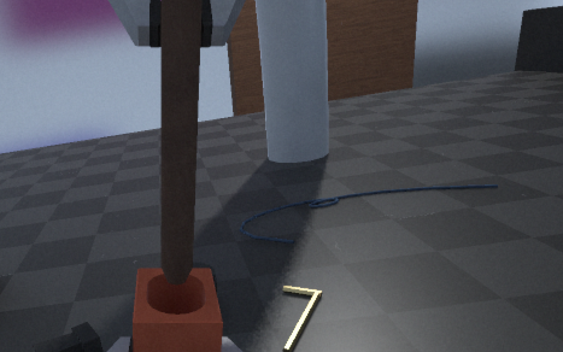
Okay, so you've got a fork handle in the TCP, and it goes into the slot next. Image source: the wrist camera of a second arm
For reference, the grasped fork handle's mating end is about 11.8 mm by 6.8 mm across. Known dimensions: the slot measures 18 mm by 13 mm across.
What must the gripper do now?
It's lined up and straight, so slide it straight in.

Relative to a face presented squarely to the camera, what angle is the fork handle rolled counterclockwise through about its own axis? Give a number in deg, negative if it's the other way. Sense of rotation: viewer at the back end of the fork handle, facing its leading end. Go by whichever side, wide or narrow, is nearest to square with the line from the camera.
2

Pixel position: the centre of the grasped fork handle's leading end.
[176, 276]

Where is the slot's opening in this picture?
[175, 291]

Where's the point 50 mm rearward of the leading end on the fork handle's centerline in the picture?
[180, 22]

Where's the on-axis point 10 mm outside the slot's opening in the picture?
[176, 251]

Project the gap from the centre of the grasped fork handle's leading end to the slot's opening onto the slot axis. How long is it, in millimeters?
3.8 mm

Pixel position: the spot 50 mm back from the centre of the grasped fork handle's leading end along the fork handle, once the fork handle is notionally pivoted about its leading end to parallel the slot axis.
[180, 22]

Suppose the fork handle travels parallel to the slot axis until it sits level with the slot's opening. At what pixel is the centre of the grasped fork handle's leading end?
[175, 291]
